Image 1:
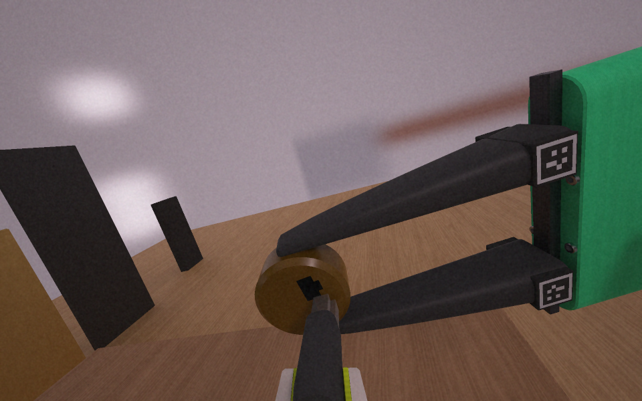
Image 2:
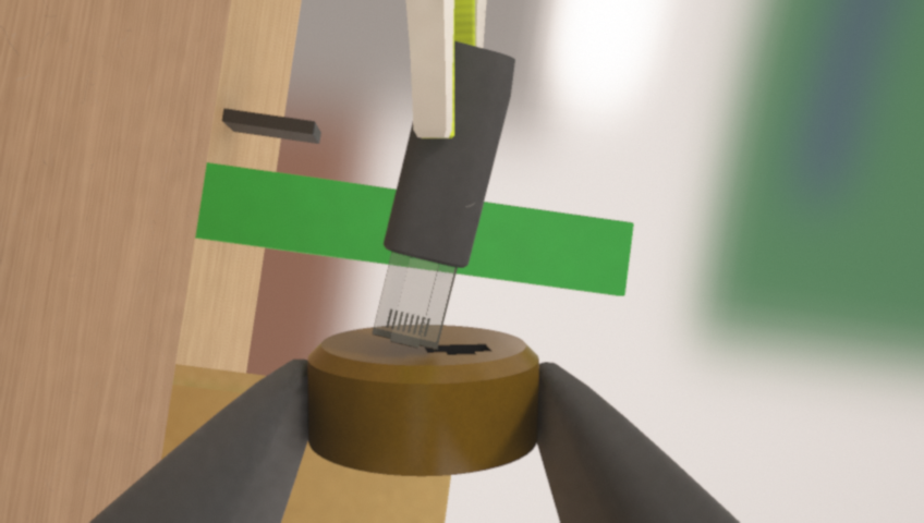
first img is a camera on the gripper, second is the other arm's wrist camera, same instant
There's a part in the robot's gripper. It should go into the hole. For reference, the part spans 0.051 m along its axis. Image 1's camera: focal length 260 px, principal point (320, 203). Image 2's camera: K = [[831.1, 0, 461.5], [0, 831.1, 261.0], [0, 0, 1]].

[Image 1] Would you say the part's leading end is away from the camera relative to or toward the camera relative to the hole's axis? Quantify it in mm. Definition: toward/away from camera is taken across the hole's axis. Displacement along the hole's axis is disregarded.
7.7 mm away
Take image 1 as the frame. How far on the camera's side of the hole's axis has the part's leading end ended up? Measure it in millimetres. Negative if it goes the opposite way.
-7.7
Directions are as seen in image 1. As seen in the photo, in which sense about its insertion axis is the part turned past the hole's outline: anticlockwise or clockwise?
clockwise
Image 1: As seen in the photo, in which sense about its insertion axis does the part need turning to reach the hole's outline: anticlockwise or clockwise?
anticlockwise
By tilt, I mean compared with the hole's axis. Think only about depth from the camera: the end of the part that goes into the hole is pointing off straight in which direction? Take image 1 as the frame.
Away from the camera
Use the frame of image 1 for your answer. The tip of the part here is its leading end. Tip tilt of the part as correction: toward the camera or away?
As correction, the tip should be tilted 13° toward the camera.
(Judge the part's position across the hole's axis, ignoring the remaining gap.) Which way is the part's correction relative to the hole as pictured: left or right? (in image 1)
Left
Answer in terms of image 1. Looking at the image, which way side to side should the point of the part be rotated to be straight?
Left
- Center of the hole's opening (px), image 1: (309, 288)
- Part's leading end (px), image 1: (324, 307)
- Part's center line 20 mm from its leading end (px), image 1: (322, 336)
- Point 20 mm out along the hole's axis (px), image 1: (306, 325)
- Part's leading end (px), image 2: (404, 338)
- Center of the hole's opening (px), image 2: (457, 348)
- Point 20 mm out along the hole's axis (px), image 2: (458, 238)
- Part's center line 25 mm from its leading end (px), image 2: (438, 201)
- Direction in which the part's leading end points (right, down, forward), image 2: [-0.24, 0.96, 0.11]
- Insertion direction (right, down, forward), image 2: [-0.01, 0.99, 0.10]
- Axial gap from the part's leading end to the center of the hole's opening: 2.6 mm
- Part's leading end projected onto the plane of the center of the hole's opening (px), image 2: (404, 352)
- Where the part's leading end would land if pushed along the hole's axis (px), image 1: (324, 303)
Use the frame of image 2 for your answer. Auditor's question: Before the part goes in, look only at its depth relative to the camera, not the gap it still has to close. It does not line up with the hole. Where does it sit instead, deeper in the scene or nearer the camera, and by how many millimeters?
Nearer the camera, 4.2 mm
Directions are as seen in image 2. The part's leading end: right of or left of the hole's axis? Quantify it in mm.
9.4 mm left
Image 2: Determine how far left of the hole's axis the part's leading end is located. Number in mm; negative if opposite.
9.4
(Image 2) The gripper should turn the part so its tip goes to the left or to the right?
So the tip goes to the right.
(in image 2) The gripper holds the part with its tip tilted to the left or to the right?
The tip is tilted to the left.
